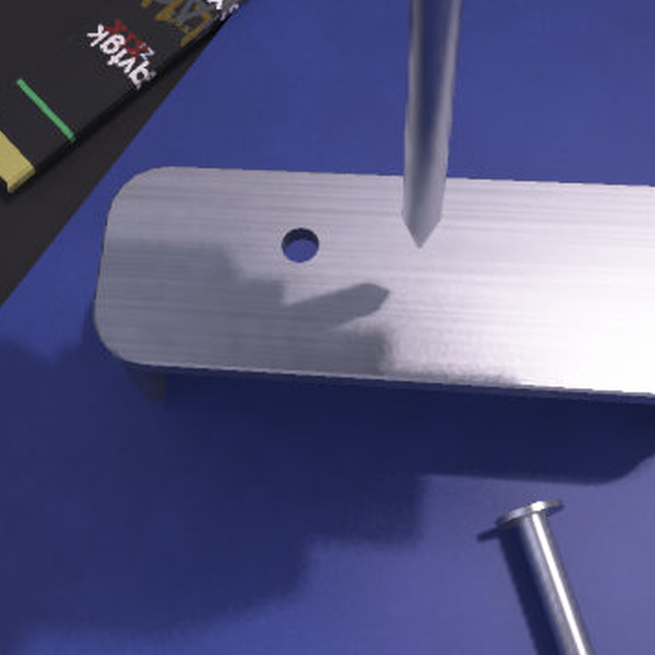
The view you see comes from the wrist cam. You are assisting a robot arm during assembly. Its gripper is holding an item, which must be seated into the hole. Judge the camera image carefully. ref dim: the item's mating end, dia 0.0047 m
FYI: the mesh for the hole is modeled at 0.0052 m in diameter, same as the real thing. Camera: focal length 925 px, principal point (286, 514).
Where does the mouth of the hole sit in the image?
(300, 245)

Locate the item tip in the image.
(419, 245)

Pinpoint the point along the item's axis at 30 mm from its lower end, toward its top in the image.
(431, 73)

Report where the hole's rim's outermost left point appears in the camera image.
(281, 246)

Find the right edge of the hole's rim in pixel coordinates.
(319, 244)

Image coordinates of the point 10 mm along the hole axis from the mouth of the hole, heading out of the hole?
(294, 206)

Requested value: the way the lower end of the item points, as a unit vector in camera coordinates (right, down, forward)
[0.10, 0.26, 0.96]

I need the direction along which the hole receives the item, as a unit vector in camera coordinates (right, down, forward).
[0.08, 0.21, 0.97]

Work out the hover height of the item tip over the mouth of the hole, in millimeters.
9.5 mm

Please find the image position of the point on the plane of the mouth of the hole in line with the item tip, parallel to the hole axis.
(415, 280)

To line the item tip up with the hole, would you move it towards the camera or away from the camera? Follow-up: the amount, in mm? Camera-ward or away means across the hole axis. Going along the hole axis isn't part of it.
away, 6.0 mm

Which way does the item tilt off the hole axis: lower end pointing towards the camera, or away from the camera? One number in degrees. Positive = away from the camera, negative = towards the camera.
-3

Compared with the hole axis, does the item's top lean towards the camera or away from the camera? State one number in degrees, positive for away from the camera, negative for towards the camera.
3
